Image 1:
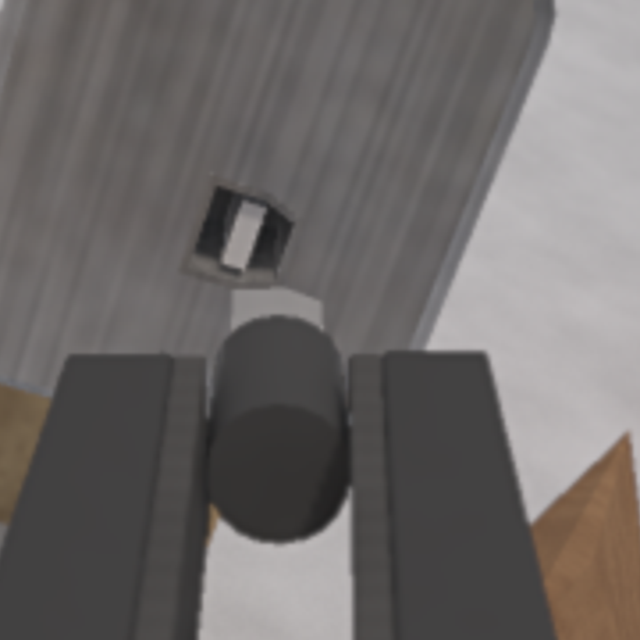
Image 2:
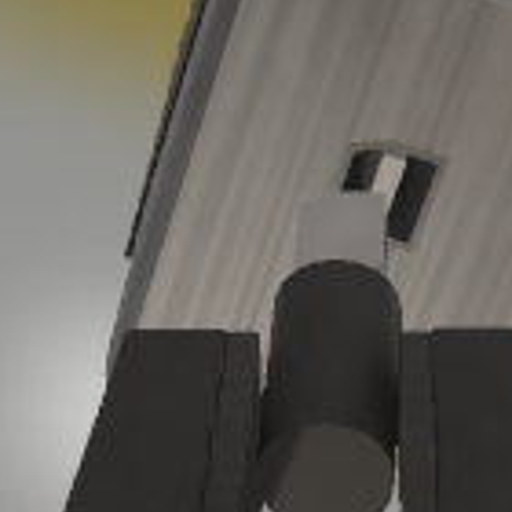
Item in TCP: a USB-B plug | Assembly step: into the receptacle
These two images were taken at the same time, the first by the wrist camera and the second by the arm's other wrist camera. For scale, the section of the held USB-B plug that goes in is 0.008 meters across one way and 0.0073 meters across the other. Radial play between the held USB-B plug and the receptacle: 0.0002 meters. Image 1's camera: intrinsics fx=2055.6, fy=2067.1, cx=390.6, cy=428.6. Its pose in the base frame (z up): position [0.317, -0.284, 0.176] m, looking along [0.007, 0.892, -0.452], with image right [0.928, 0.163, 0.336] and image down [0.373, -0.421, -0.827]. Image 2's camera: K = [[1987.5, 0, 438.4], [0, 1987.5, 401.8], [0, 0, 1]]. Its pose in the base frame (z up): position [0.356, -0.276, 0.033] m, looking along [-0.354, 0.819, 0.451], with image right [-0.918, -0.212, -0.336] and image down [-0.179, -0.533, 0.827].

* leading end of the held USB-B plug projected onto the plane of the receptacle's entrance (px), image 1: (281, 264)

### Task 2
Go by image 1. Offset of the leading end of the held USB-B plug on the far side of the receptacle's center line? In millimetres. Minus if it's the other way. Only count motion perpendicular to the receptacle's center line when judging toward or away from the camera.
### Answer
2

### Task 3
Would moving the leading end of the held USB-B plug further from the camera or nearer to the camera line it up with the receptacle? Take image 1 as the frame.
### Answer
nearer
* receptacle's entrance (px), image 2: (384, 192)
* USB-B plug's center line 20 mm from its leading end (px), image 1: (278, 412)
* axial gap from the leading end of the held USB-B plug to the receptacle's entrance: 14 mm

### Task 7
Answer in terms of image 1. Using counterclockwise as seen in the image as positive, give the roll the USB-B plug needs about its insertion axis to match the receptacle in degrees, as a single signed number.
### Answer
-19

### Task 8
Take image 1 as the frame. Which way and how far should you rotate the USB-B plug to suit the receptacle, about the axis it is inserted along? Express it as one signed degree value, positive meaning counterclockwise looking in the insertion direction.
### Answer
-19°
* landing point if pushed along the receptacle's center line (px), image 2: (346, 167)
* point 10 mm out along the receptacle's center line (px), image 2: (384, 236)
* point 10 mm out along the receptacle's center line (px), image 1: (239, 287)
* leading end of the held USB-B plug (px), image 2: (344, 229)

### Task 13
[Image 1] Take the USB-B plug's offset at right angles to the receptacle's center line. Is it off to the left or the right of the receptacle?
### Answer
right

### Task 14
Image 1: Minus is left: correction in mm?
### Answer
-4 mm

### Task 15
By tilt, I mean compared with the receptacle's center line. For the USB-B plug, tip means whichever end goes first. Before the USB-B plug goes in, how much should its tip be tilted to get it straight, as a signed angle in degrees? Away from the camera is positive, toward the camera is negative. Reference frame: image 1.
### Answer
-9°

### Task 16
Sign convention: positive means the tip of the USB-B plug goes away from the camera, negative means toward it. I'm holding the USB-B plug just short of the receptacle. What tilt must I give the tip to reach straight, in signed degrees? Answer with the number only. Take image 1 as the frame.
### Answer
-9
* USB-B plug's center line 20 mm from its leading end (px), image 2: (333, 371)
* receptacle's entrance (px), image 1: (243, 239)
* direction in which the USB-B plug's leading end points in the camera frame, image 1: [-0.05, -0.34, 0.94]
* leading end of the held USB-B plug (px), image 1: (278, 333)
